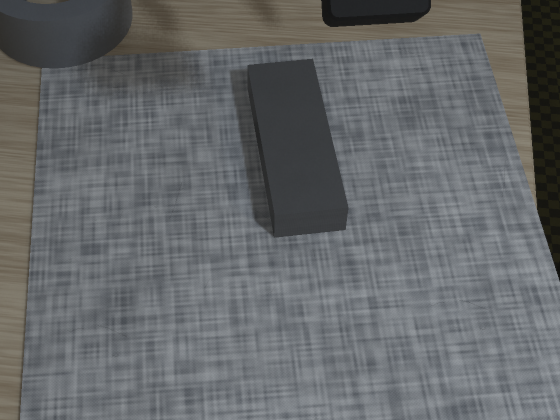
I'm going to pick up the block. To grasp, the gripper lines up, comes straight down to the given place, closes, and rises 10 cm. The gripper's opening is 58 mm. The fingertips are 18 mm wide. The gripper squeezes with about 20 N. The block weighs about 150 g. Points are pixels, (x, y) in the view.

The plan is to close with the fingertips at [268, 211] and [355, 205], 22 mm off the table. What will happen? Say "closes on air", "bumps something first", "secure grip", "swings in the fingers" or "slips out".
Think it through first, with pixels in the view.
Way in: clear.
The fingers overlap it by 3 mm from their tips.
Width at the pads: 49 mm
Once gripped, the pads press on it head-on.
Weight: about 150 g
Center of mass: [294, 143], 64 mm horizontally from the middle of where it's gripped
The pads can hold that.
Answer: secure grip
